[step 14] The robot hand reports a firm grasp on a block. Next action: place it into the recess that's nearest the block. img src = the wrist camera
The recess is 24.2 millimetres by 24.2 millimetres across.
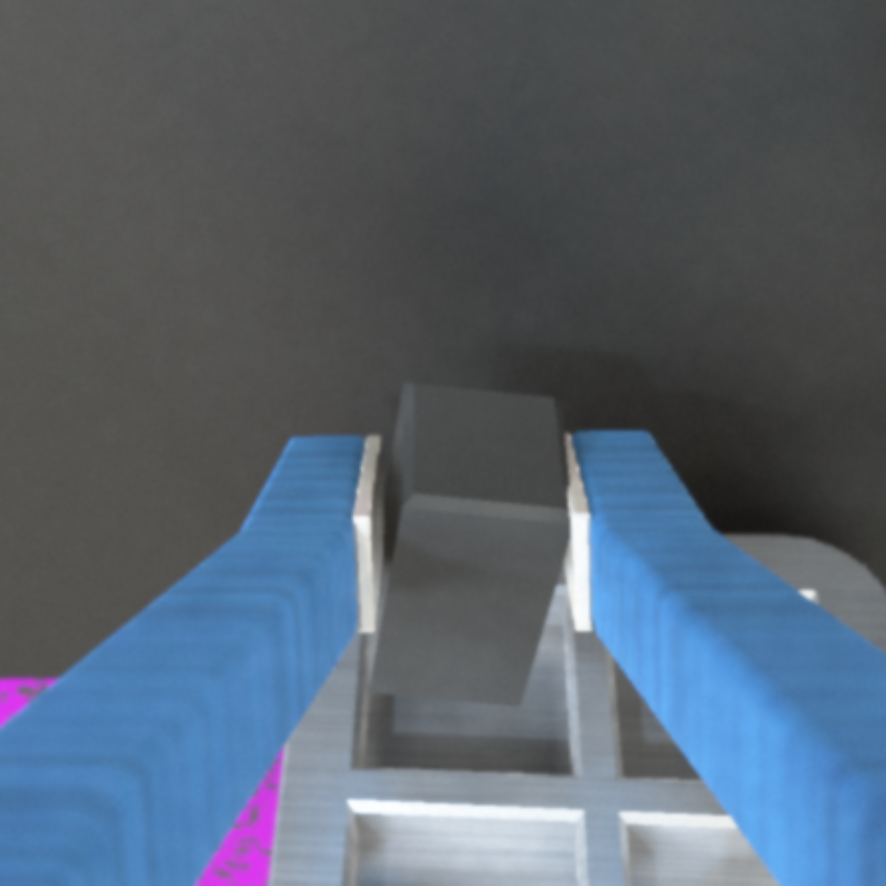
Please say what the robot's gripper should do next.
Swing the block's back end 10° left, pivoting on its tip. Turn it 2° clockwise, as seen from its back end. Shift the block 4.0 mm away from the camera. Then push it straight in.
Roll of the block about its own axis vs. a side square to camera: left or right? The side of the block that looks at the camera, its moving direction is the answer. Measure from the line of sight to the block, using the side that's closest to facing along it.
right
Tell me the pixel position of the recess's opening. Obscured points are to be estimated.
[465, 673]
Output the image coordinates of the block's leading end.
[442, 639]
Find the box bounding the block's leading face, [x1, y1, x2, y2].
[376, 579, 509, 703]
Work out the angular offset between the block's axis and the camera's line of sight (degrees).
36°
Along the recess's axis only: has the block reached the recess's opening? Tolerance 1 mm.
no
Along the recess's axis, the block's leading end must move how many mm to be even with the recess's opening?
12.3 mm
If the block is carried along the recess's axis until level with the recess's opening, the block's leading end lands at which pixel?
[445, 703]
